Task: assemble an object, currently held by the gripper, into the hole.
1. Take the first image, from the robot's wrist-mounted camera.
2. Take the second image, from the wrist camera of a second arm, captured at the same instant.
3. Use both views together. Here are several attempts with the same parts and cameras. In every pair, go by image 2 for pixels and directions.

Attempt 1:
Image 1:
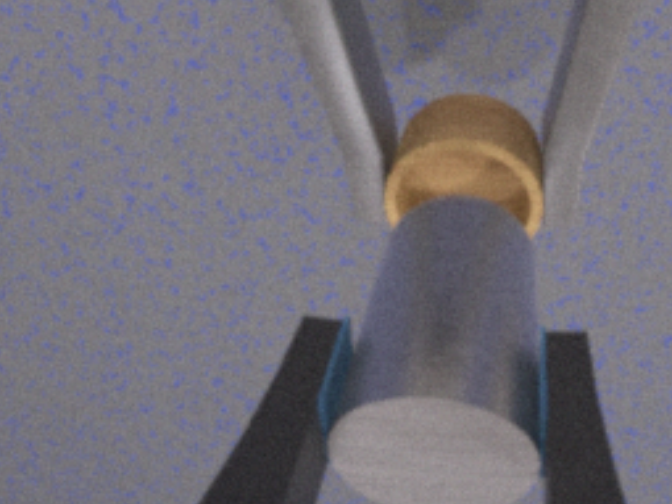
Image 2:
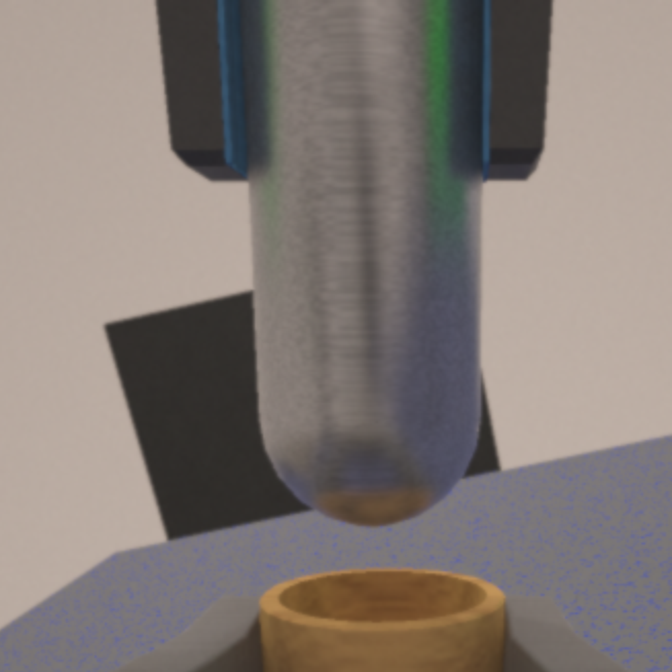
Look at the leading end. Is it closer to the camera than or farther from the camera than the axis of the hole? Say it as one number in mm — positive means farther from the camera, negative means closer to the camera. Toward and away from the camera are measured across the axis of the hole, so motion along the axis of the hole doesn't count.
-1.6

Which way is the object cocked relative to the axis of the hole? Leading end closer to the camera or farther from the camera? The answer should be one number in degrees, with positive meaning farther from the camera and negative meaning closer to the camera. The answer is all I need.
0

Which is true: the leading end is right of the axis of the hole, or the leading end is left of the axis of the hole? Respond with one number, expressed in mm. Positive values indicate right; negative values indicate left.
-1.3

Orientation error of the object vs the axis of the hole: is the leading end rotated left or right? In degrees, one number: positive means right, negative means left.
0

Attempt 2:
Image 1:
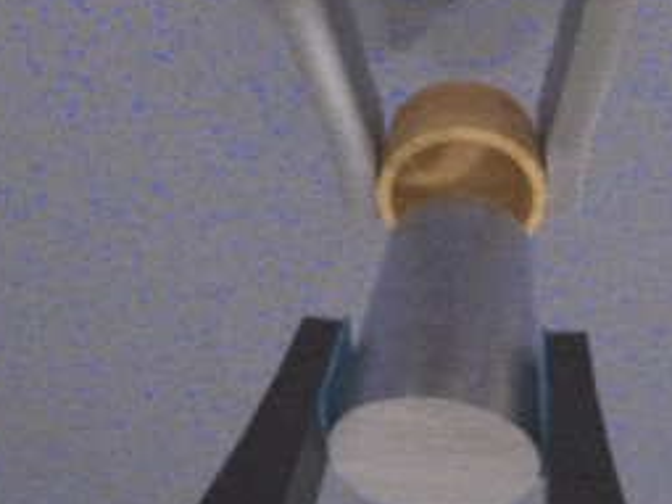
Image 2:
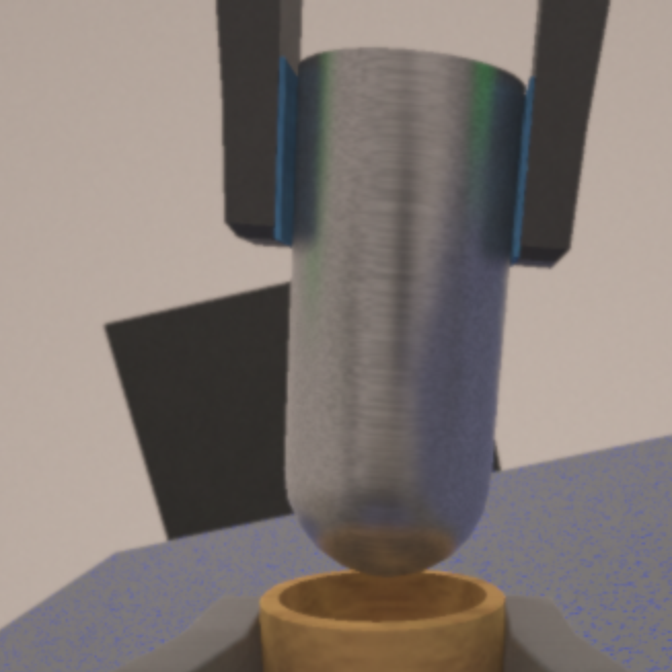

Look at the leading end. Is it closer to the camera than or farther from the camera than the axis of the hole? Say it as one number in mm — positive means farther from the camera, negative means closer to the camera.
5.8

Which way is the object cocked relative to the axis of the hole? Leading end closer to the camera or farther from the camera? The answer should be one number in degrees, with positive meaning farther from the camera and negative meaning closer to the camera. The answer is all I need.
1

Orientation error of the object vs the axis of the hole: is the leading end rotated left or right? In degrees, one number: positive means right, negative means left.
-4

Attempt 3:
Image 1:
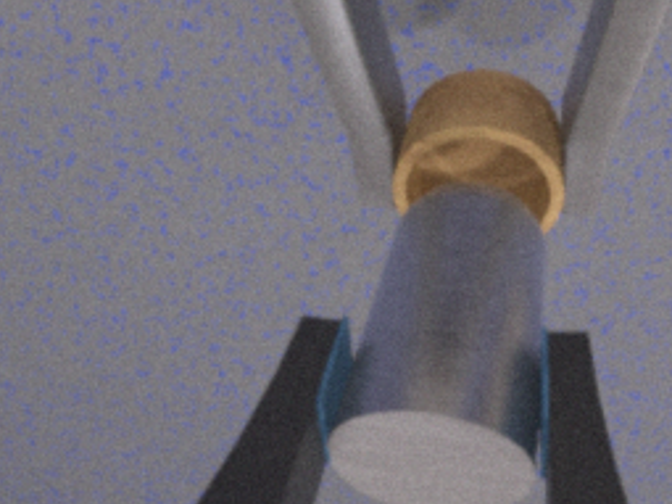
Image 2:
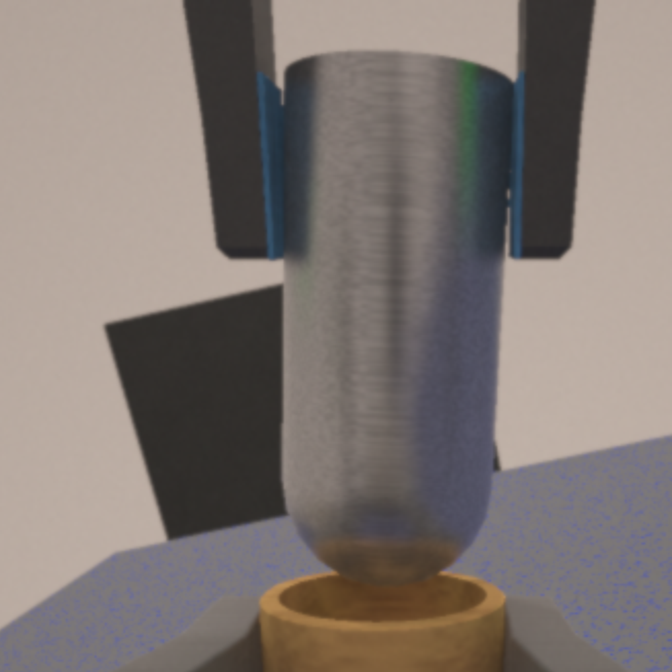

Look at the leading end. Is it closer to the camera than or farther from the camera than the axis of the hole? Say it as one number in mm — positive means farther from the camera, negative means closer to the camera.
3.2

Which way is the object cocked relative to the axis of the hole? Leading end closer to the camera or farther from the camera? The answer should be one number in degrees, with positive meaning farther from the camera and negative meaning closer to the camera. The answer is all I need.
0

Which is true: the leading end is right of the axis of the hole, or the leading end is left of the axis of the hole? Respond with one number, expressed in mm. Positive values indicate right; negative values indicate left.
0.4

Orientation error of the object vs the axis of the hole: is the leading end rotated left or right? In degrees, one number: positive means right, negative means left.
-3

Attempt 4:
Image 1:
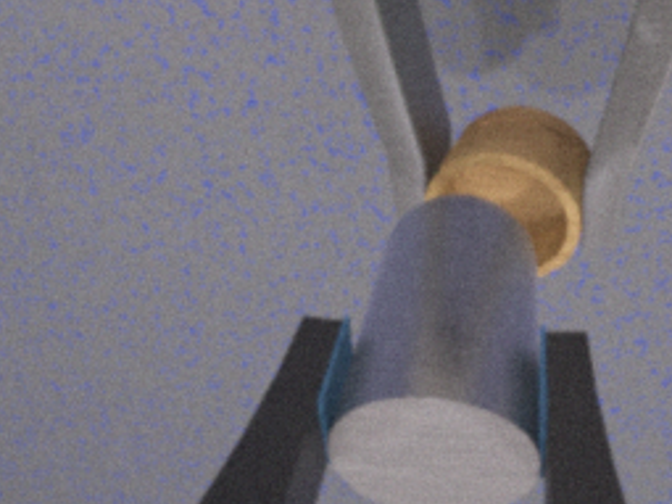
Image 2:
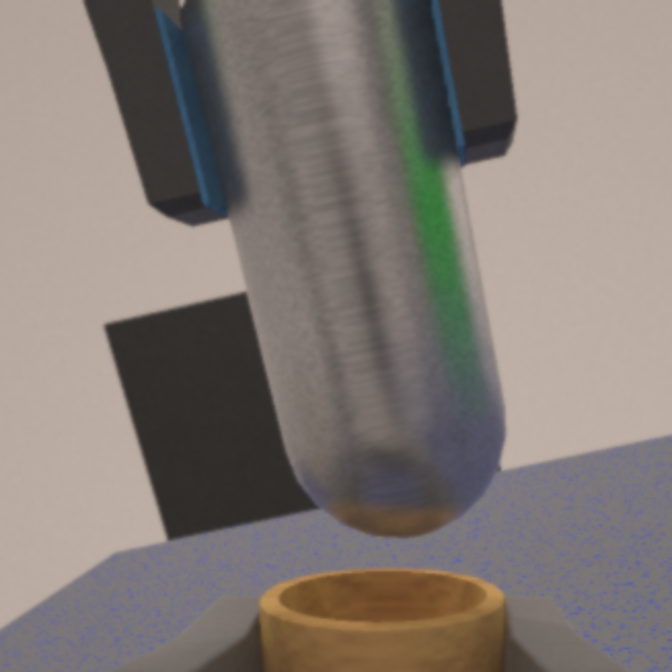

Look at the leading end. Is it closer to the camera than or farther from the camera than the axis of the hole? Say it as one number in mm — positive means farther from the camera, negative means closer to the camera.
-4.5

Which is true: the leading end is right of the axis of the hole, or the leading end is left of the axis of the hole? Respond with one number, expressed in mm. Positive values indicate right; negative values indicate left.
5.3

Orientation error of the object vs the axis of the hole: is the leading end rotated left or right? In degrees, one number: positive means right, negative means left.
12
